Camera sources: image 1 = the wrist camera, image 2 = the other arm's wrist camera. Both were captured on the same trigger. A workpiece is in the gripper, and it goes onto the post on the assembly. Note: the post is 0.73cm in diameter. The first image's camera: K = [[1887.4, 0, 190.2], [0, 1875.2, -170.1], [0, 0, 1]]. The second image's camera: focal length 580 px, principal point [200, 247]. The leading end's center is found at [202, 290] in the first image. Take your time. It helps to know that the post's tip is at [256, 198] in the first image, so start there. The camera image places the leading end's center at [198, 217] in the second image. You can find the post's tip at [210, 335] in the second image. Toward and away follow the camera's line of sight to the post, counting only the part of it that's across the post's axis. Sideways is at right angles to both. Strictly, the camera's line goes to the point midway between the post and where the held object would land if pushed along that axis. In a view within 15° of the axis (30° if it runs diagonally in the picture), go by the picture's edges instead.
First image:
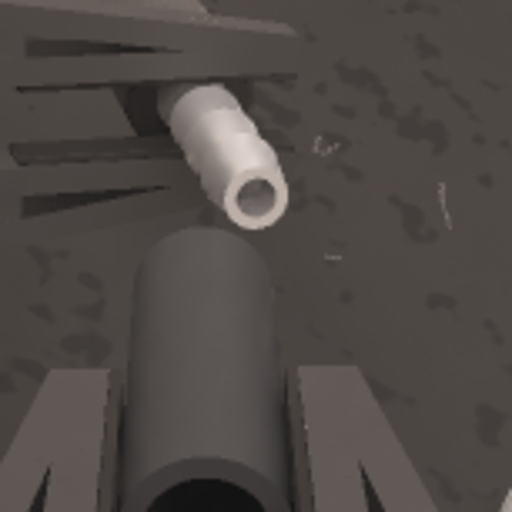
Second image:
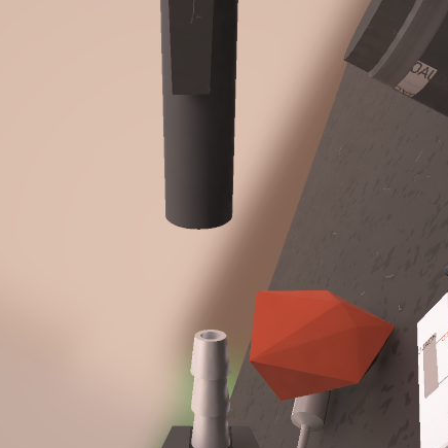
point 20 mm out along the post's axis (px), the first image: [315, 289]
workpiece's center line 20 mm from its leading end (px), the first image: [204, 419]
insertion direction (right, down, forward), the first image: [-0.20, -0.17, 0.97]
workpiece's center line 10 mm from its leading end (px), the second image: [199, 153]
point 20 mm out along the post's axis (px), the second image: [210, 226]
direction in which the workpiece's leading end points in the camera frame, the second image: [0.00, 0.91, 0.42]
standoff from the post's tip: 0.023 m
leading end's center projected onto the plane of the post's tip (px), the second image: [199, 357]
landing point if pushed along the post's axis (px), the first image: [148, 182]
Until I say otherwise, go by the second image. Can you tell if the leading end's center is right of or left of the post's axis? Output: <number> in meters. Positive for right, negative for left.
-0.002
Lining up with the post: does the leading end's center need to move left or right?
right
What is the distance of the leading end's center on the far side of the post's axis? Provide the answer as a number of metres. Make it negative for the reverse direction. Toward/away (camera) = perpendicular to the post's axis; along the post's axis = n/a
-0.010
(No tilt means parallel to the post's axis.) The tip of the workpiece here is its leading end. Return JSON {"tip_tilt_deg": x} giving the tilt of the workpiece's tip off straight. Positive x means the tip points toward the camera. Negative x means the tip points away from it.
{"tip_tilt_deg": -11}
